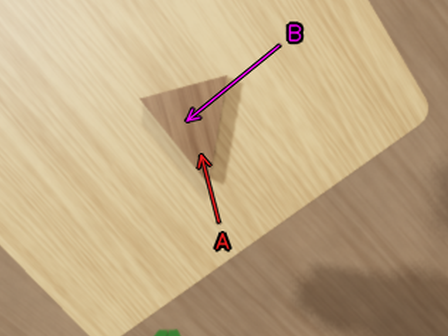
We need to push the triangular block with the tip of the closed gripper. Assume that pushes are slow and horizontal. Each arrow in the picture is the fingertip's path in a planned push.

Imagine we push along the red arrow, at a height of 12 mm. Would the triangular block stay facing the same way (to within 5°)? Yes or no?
Yes
